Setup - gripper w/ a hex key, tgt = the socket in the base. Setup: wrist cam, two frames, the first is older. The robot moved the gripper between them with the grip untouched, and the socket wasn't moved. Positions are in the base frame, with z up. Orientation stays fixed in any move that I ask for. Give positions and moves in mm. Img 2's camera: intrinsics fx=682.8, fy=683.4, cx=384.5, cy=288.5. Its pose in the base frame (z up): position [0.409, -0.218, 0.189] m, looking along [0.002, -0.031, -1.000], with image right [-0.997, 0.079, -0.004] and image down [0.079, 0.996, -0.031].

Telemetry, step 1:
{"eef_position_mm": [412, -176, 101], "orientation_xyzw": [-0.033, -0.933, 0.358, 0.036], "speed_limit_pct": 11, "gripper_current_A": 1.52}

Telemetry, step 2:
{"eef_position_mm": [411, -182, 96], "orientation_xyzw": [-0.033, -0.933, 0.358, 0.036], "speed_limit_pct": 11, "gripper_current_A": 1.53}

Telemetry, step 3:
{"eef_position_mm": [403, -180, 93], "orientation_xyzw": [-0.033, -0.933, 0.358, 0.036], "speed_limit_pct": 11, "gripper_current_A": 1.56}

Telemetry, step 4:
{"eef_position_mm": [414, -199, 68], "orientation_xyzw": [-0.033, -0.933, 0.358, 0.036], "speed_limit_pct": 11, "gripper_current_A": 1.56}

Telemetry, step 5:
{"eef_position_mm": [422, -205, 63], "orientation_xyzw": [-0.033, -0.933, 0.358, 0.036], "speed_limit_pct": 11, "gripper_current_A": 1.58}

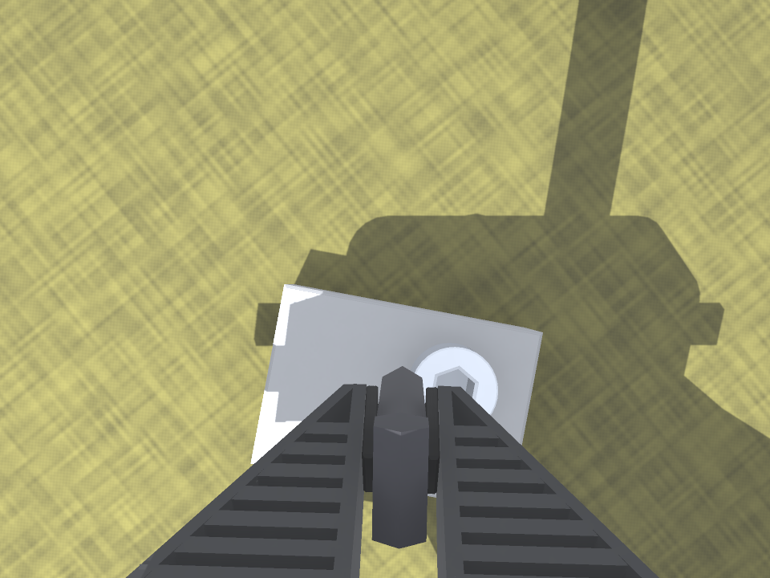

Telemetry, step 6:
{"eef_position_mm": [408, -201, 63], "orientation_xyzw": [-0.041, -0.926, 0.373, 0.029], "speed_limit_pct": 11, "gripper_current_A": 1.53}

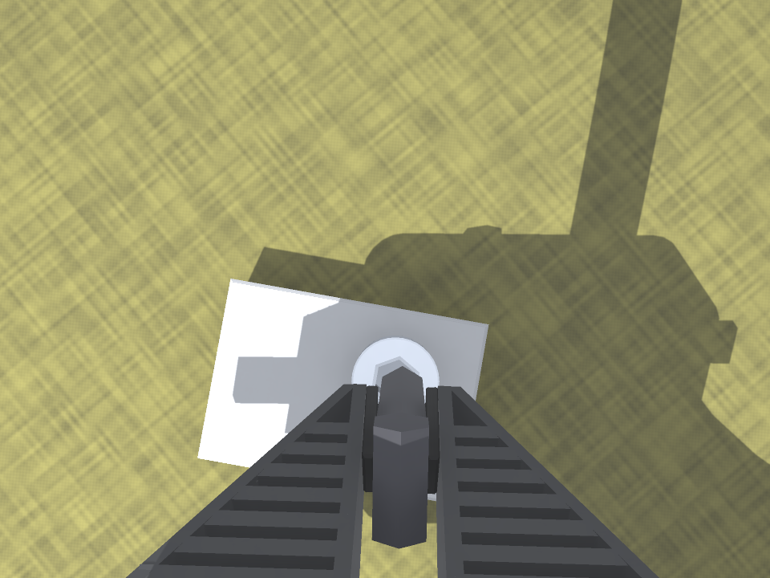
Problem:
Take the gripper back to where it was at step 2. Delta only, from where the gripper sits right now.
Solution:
[3, 19, 33]
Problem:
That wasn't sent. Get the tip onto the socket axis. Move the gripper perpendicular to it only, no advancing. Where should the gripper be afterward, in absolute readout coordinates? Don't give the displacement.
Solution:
[409, -201, 63]
